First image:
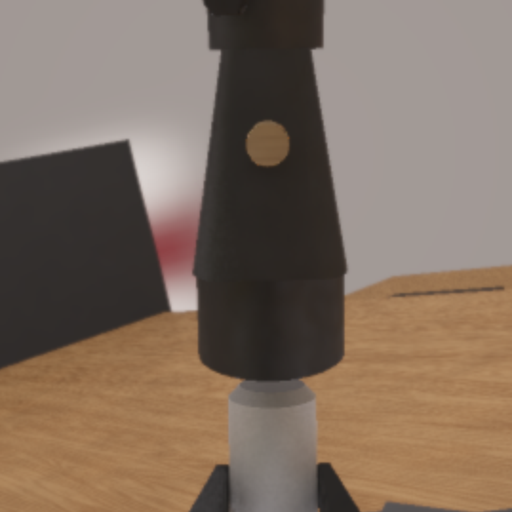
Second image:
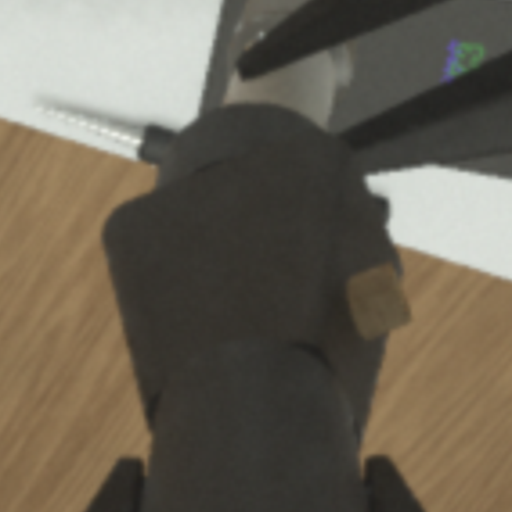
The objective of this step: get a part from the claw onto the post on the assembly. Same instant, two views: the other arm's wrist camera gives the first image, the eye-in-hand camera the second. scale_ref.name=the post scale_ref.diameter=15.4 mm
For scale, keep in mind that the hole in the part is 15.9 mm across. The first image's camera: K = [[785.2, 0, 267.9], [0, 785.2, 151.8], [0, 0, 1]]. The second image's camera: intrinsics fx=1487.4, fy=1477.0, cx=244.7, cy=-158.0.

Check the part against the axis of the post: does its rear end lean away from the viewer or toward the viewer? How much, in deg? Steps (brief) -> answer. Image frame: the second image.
Leading end at [252, 192]
50 mm back along its center line: [253, 411]
If it were straight, that would be at [181, 434]
The difference has a component of 39.4 px toward the viewer
At about 8.55 px/mm, that's 39.4 / 8.55 = 4.6 mm
Its rear end leans asin(4.6 / 50) = 5° that way, so its leading end points away from the viewer
Answer: toward, 5°
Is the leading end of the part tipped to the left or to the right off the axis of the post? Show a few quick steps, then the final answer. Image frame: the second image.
Leading end at [252, 192]
50 mm back along its center line: [253, 411]
If it were straight, that would be at [181, 434]
The difference has a component of 62.4 px to the right
At about 10.18 px/mm, that's 62.4 / 10.18 = 6.1 mm
Its rear end leans asin(6.1 / 50) = 7° that way, so its leading end points to the left
Answer: left
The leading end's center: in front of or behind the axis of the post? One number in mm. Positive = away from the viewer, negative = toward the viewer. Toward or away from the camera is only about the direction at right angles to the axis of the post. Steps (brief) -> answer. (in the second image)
The second image: leading end at [252, 192], post at [258, 172]
The first image: leading end at [271, 352], post at [271, 384]
Let g be the gap along the axis, d the offset away from the second image's camera, and s the offset to the right in the second image
s ≈ 0.0 mm
In the second image it looks 2.6 mm out along the axis: 0.48 g + 0.88 d = 2.6
In the first image it looks 5.3 mm out along the axis: 0.97 g + 0.15 d - 0.19 s = 5.3
Solving: g = 5.5 mm, d = 0.0 mm
Answer: 0.0
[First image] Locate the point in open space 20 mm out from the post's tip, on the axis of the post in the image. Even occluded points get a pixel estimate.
[270, 269]
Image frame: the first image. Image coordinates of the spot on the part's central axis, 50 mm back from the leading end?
[266, 66]
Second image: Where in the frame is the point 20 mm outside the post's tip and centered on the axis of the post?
[235, 249]
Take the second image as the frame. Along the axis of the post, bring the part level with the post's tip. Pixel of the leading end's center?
[258, 172]
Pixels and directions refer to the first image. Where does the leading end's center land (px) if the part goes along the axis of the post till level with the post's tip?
[272, 384]
